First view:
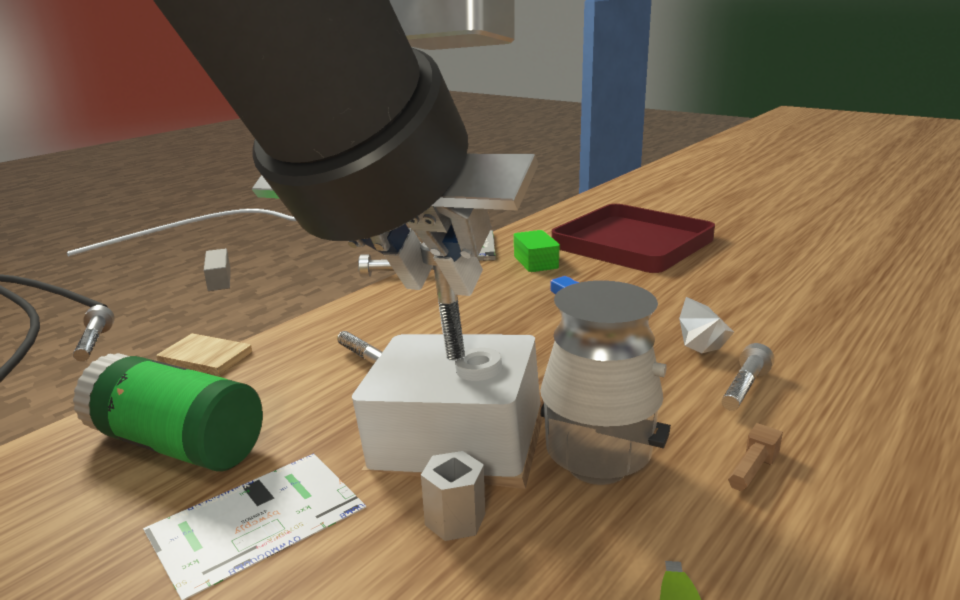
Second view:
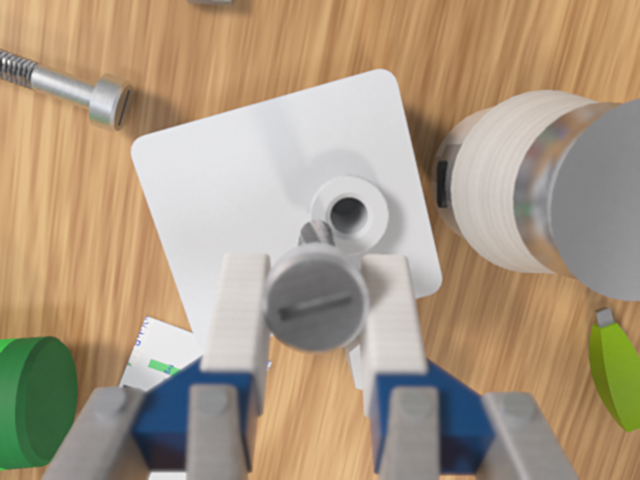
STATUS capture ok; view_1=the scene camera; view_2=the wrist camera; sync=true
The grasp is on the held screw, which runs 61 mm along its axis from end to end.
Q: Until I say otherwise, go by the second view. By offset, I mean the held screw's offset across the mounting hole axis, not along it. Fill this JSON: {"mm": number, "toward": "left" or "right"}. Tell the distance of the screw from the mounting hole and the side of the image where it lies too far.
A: {"mm": 9.7, "toward": "left"}

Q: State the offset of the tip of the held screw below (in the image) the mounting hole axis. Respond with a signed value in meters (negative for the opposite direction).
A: +0.0052

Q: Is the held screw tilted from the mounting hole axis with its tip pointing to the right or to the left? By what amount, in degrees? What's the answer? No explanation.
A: 0°
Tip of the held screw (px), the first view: (455, 356)
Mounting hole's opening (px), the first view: (477, 358)
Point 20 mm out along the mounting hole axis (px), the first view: (473, 322)
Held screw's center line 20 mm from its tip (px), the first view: (450, 320)
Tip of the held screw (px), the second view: (316, 235)
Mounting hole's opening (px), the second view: (349, 216)
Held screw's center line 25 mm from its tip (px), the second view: (316, 256)
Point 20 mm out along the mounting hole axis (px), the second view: (354, 229)
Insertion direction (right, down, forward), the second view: [0.00, -0.21, 0.98]
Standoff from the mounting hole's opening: 0.0022 m
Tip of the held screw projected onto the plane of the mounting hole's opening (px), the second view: (316, 234)
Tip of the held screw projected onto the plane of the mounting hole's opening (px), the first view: (456, 360)

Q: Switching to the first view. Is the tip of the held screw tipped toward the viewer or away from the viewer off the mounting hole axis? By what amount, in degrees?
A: 0°

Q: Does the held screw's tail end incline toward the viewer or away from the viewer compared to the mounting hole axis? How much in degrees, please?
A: 0°

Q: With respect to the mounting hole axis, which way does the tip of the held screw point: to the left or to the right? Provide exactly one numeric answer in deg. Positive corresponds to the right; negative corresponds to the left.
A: 0
